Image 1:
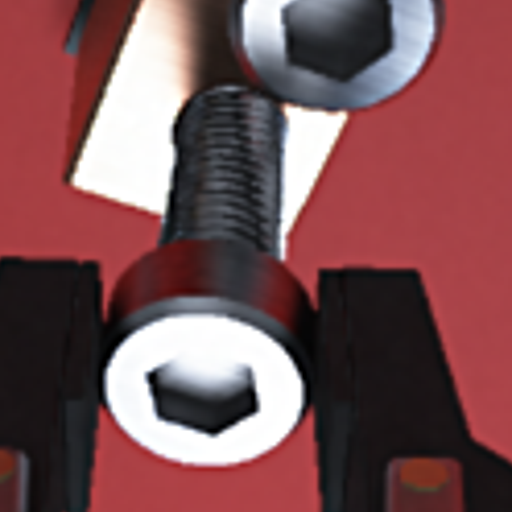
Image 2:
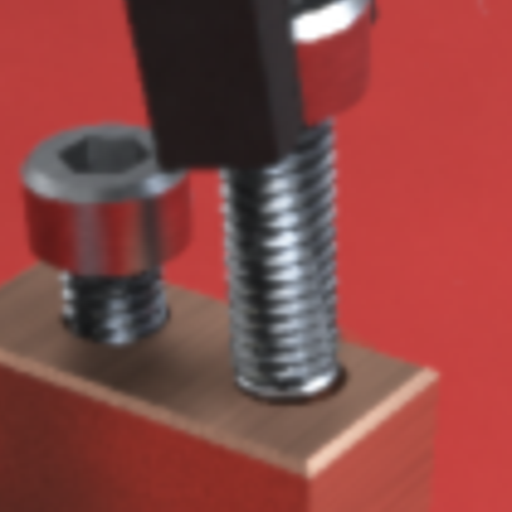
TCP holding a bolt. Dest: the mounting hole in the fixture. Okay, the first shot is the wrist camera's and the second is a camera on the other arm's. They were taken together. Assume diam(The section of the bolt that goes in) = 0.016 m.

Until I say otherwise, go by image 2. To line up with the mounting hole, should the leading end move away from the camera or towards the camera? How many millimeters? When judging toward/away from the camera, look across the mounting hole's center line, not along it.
towards, 1 mm
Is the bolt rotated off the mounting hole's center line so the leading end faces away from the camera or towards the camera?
away
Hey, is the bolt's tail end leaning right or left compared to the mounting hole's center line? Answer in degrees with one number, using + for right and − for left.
-2
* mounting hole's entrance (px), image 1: (230, 136)
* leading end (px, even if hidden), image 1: (234, 133)
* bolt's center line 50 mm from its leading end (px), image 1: (206, 371)
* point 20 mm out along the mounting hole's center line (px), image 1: (231, 224)
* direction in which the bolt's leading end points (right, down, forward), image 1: [0.03, -0.68, 0.73]
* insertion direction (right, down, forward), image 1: [-0.04, -0.70, 0.72]
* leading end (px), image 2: (285, 369)
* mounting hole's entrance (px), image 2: (290, 376)
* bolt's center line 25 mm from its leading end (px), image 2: (278, 207)
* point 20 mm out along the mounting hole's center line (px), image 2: (291, 244)
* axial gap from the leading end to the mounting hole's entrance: 1 mm
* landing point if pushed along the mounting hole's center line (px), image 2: (285, 374)
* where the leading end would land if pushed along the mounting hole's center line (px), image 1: (234, 130)
